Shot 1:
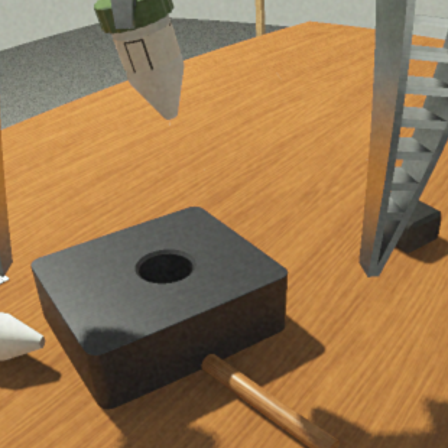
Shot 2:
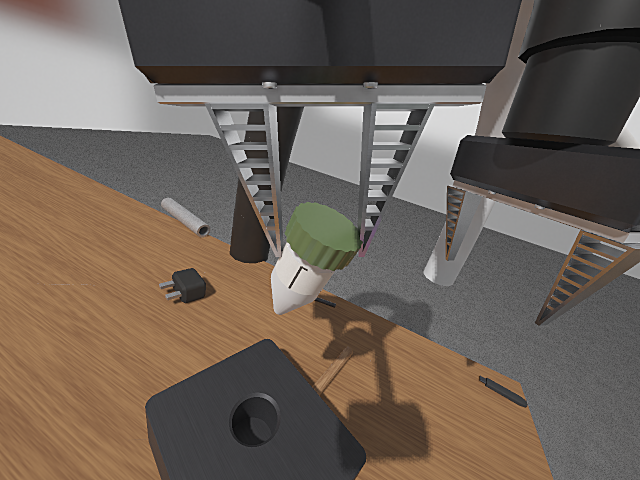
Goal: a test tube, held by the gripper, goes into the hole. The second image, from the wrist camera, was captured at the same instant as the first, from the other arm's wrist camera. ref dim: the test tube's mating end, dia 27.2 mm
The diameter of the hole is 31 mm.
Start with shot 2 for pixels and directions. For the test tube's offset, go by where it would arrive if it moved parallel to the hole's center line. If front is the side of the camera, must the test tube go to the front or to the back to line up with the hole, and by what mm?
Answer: To the front, 10 mm.
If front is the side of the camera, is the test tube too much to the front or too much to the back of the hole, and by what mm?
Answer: Too much to the back, 10 mm.
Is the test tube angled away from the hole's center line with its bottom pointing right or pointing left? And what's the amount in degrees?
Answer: left, 12°
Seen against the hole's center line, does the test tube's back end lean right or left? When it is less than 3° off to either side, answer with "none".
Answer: right
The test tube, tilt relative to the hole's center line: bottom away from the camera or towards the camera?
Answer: away
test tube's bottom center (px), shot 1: (171, 116)
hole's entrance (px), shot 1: (165, 265)
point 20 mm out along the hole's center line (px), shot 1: (162, 235)
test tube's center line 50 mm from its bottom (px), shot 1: (139, 23)
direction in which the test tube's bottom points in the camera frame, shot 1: [0.27, 0.72, 0.64]
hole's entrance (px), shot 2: (255, 417)
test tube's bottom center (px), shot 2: (279, 309)
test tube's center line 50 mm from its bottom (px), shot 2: (315, 248)
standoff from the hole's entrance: 0.089 m
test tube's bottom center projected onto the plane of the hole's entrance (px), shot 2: (259, 402)
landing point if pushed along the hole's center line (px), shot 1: (183, 267)
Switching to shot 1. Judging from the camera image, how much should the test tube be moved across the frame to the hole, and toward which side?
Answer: 10 mm toward the left
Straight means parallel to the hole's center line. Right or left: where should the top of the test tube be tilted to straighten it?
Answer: right
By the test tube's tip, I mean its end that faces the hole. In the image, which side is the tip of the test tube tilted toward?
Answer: Right
